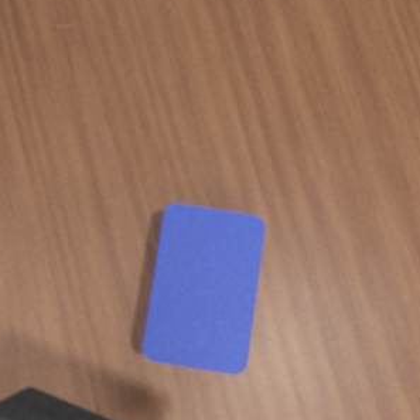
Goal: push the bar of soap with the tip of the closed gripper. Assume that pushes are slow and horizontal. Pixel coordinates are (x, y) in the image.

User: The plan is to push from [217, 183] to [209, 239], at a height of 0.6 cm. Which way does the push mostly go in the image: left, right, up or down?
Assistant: down

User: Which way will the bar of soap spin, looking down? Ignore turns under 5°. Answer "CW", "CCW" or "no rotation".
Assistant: no rotation
